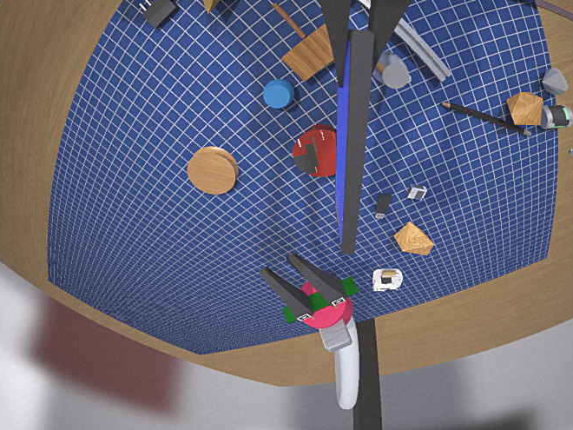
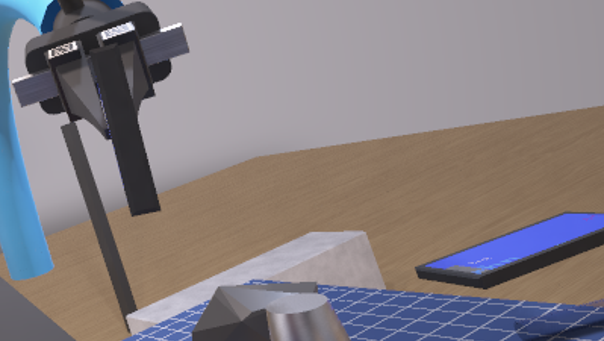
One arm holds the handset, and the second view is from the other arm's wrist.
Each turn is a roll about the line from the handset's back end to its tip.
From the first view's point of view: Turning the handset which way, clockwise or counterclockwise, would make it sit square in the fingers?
clockwise
